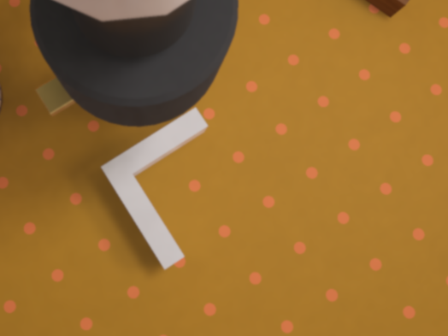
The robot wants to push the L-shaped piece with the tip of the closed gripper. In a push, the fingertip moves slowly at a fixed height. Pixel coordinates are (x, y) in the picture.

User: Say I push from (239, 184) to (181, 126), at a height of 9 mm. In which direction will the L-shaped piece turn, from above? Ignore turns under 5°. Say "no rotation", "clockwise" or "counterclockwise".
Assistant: counterclockwise
